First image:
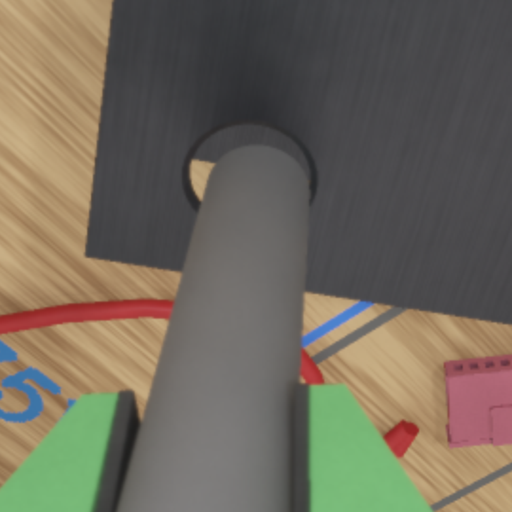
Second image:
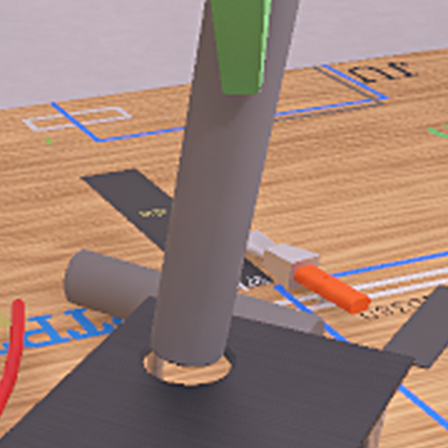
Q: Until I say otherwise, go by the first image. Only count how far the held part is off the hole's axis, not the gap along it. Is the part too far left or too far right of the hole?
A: right
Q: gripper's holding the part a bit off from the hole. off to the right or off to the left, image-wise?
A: to the right
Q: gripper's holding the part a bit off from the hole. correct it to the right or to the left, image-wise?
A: to the left
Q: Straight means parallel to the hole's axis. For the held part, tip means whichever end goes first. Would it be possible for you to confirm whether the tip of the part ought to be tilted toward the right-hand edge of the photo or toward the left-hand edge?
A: It ought to be tilted toward the left-hand edge.
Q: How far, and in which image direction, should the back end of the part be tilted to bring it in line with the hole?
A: 2.1° to the right
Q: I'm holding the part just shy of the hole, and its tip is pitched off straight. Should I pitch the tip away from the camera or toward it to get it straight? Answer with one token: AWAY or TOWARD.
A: TOWARD
